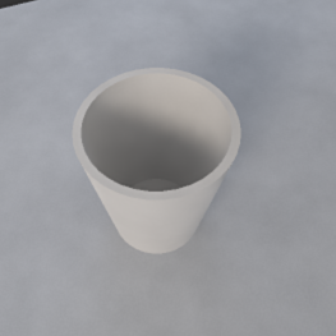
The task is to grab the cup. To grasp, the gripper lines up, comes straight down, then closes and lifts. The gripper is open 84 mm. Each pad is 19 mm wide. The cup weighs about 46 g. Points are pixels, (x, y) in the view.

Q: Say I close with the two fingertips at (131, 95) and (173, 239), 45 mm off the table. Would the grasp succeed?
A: Yes.
